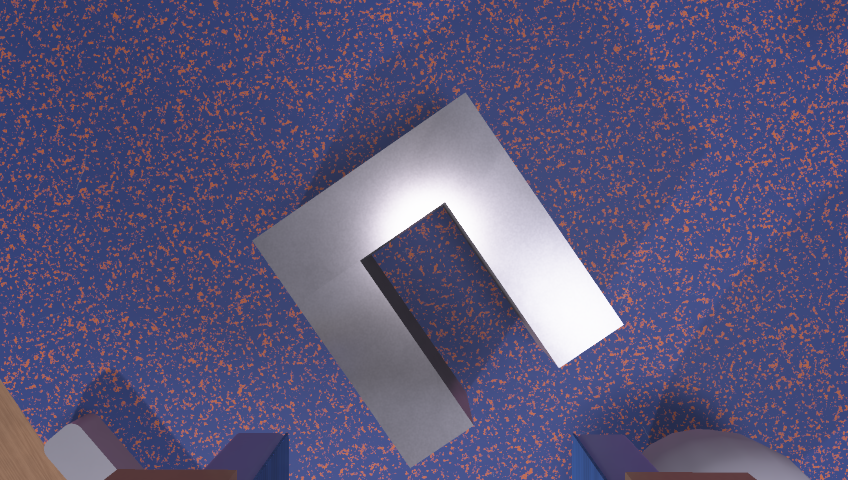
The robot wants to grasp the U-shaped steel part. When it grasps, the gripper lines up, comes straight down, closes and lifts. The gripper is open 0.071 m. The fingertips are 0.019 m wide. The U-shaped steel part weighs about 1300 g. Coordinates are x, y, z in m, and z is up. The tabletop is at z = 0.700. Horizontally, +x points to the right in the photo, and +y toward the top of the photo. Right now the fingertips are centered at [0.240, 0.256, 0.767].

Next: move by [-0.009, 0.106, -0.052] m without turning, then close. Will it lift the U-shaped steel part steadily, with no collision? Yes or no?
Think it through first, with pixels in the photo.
Open fingertips: [304, 100] and [504, 99]
Their height above the table: 0.015 m
Way in: clear.
The fingers overlap it by 0.017 m from their tips.
They meet a corner or a slope.
That's too steep for friction to hold.
Answer: No
